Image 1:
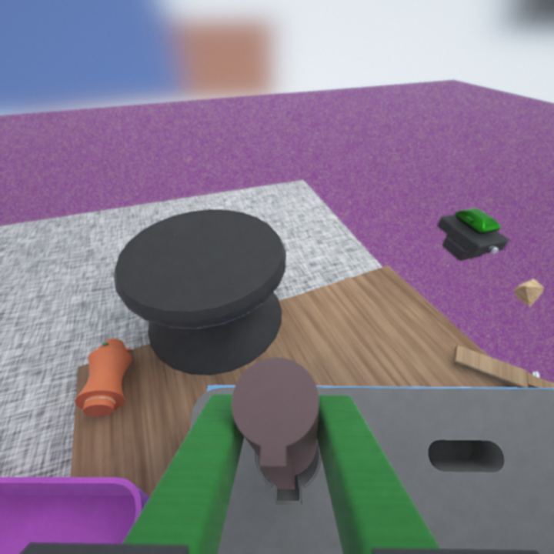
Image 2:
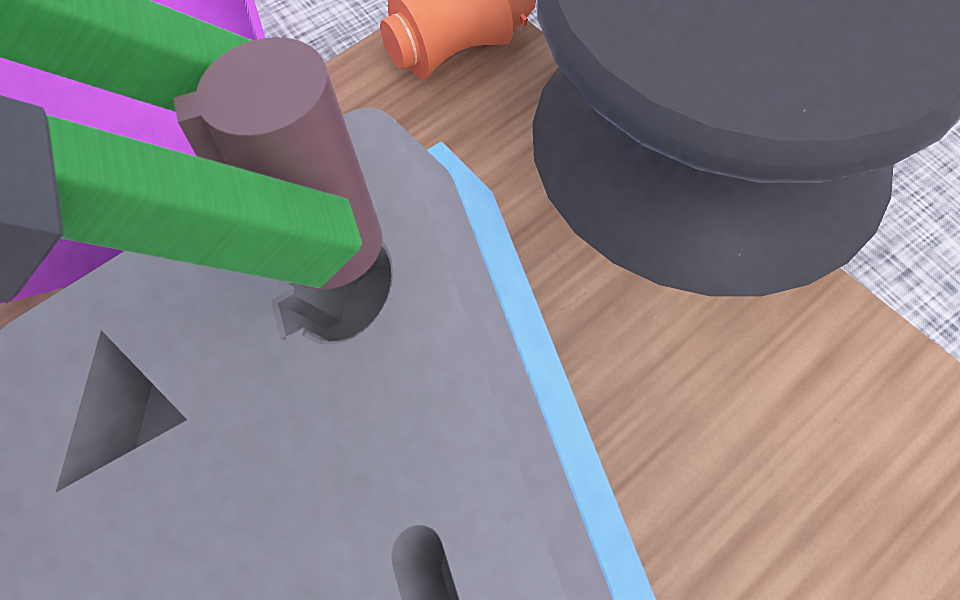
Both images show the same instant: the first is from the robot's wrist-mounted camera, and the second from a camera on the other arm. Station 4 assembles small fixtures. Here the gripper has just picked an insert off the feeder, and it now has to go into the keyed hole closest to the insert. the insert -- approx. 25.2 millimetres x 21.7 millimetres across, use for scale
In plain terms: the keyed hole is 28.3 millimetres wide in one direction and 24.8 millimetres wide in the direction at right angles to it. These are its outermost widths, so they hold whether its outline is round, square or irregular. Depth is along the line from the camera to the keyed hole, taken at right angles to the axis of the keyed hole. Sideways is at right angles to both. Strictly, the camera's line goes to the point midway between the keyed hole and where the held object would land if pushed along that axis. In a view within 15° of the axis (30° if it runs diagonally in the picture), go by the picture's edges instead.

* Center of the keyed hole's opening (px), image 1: (287, 453)
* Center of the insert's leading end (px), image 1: (286, 440)
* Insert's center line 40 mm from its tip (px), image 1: (276, 404)
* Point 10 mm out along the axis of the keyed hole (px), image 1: (288, 459)
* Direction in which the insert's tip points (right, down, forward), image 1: [0.09, 0.65, 0.75]
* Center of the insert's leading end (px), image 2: (329, 243)
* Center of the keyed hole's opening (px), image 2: (338, 284)
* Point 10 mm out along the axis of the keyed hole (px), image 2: (311, 268)
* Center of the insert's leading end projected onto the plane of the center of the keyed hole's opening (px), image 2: (363, 266)
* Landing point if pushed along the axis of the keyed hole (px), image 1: (286, 434)

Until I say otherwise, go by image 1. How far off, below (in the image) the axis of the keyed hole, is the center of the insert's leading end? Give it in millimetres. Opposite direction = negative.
-6.7

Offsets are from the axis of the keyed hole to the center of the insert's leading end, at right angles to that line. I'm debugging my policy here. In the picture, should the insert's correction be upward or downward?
Downward

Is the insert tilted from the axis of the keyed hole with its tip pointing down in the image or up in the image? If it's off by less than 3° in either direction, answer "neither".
Down

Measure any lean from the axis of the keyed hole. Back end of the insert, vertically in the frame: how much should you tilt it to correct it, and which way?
21°, down

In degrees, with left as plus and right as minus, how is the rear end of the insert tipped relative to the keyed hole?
+5°

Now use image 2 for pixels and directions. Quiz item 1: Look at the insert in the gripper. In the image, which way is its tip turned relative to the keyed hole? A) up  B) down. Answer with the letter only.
B

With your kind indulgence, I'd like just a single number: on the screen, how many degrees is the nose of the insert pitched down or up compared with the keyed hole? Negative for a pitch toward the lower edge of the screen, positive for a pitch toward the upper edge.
-20°
